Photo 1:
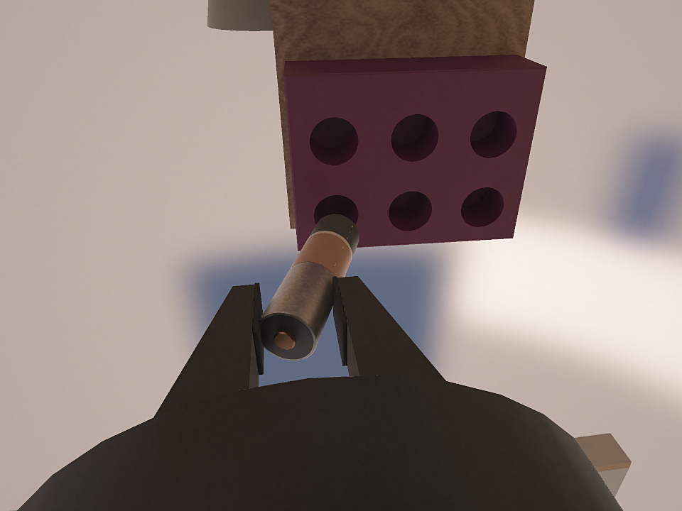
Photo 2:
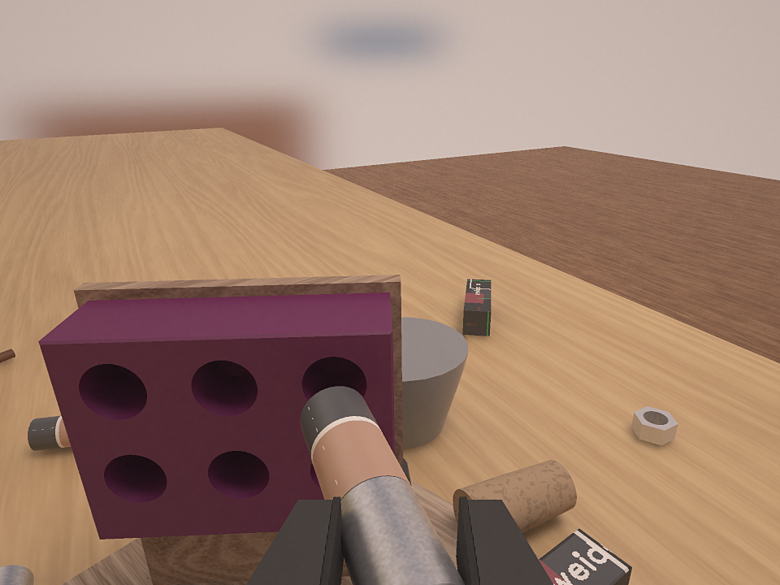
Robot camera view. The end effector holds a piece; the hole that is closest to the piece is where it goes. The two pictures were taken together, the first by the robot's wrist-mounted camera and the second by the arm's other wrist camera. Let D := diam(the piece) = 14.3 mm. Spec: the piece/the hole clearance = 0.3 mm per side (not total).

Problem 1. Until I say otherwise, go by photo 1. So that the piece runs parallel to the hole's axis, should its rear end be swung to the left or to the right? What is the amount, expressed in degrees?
17.6° right
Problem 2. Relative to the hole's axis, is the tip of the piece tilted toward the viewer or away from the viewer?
away
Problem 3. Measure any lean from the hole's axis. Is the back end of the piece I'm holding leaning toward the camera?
Yes.
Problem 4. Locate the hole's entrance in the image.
[336, 215]
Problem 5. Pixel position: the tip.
[337, 234]
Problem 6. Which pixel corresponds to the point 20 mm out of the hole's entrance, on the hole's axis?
[341, 245]
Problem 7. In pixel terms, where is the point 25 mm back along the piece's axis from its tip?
[315, 277]
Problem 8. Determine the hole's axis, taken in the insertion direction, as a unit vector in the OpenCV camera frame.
[-0.10, -0.53, 0.84]
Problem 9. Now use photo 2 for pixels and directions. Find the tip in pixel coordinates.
[333, 414]
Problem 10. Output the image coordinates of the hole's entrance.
[334, 385]
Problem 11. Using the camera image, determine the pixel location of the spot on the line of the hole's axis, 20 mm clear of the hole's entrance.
[327, 439]
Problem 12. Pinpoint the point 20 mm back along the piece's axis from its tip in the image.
[360, 477]
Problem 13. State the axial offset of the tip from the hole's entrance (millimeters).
12
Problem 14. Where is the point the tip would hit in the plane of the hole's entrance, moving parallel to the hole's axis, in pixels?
[337, 383]
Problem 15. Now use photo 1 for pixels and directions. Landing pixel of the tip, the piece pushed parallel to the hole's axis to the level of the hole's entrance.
[334, 216]
